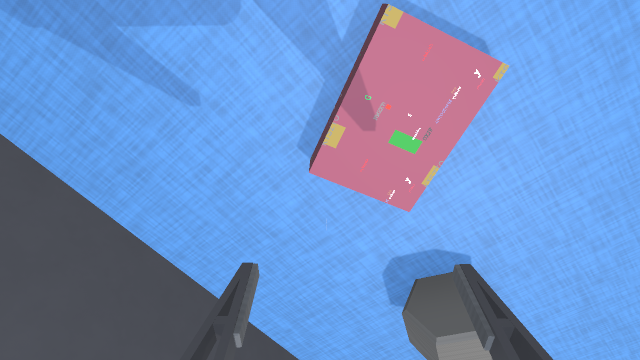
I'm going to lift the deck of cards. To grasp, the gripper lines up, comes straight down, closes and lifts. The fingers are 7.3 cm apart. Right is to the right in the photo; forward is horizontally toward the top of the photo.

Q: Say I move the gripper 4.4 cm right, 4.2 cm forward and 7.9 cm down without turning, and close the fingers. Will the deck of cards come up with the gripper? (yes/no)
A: no

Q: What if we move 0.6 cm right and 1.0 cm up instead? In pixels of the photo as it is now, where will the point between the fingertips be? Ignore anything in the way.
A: (373, 289)

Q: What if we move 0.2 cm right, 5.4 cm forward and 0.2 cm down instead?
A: (370, 131)

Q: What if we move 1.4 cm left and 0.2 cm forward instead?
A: (317, 264)

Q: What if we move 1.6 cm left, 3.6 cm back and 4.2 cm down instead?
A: (316, 262)

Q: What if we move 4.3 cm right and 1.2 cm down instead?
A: (458, 249)

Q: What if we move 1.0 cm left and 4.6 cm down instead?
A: (328, 203)

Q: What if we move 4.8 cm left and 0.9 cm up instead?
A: (222, 285)
